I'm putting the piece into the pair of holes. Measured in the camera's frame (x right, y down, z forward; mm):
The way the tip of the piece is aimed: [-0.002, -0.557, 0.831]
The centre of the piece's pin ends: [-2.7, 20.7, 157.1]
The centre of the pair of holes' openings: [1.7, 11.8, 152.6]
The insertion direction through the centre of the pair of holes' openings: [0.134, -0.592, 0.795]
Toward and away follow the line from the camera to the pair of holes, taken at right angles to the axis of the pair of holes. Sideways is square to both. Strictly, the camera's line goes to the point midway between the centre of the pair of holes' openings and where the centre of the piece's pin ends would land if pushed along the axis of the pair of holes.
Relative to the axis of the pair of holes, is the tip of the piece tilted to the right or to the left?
Left
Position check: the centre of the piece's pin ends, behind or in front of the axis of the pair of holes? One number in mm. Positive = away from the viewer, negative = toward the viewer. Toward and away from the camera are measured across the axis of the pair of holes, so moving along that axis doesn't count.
10.3
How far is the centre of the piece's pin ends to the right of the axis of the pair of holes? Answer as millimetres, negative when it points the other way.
-2.6
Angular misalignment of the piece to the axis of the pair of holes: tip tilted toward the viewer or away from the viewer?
Away
